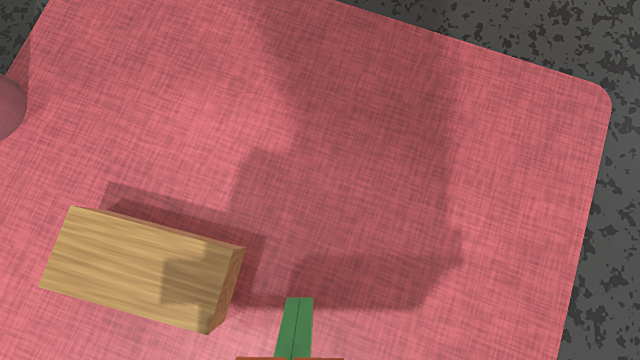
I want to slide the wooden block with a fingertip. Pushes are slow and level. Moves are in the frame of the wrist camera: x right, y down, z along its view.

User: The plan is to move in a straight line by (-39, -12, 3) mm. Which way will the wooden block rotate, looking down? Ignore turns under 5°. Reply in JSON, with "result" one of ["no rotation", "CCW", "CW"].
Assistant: {"result": "no rotation"}
